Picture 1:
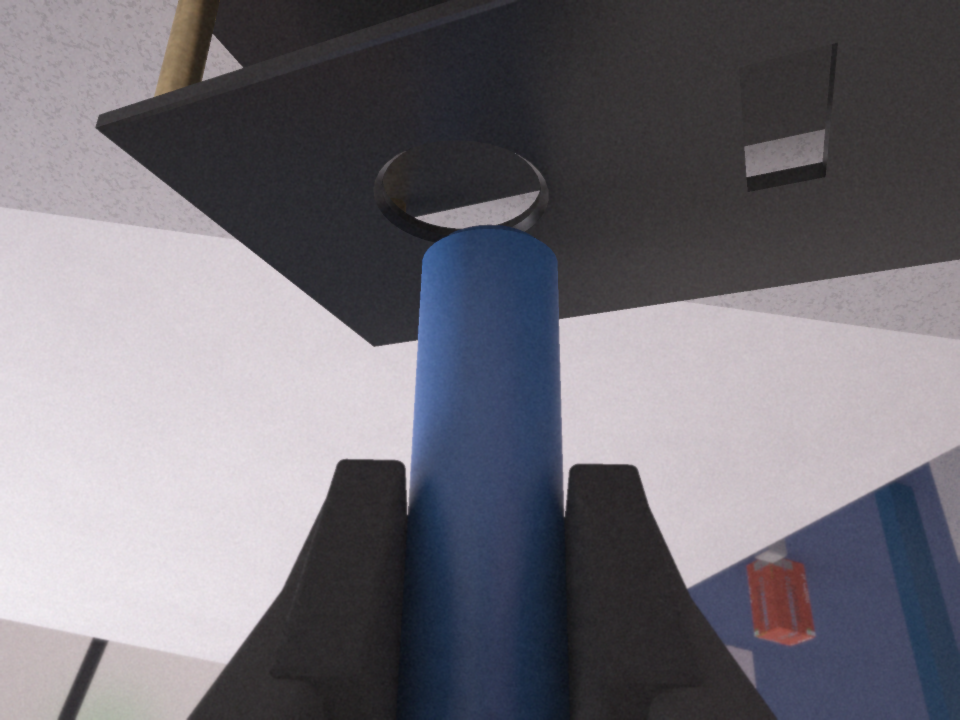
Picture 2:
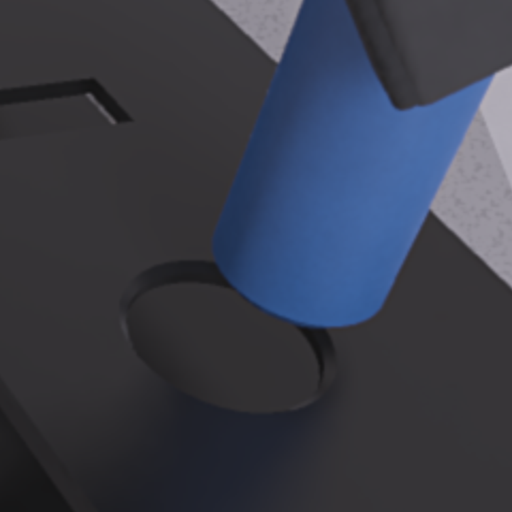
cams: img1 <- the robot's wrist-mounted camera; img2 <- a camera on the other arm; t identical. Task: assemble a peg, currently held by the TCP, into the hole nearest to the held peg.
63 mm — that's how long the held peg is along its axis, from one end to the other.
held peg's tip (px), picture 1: [490, 254]
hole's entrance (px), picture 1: [461, 199]
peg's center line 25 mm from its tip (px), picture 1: [487, 422]
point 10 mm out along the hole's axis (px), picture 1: [459, 262]
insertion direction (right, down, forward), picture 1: [0.02, -0.92, 0.39]
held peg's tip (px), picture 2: [292, 279]
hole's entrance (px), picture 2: [228, 332]
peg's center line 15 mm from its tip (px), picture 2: [342, 164]
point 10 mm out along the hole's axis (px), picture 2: [258, 259]
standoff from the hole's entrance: 4.5 mm
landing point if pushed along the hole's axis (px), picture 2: [278, 311]
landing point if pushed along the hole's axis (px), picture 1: [490, 227]

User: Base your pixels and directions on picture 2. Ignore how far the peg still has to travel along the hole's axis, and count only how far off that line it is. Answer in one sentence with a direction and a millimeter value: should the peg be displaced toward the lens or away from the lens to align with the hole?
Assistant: It should be displaced 6.9 mm toward the lens.

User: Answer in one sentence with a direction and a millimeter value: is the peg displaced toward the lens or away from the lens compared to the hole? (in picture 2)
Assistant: It is displaced 6.9 mm away from the lens.

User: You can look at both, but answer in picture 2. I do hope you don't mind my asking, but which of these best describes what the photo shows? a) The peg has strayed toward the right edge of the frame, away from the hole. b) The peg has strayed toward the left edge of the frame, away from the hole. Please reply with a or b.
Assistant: a

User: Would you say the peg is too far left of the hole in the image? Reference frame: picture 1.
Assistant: No

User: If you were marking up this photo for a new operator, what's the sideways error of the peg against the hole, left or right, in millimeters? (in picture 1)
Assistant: Right, 4.2 mm
